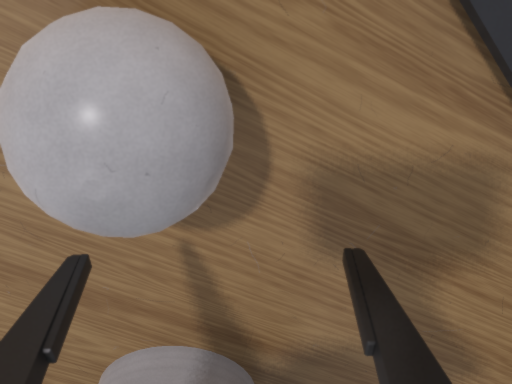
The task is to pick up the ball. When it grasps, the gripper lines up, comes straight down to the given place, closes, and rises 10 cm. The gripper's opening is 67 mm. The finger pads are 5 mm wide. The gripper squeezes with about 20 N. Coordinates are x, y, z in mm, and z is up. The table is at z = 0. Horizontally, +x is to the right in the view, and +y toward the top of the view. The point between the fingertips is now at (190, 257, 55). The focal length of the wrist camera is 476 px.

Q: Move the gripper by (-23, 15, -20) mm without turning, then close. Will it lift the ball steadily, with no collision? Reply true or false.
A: true
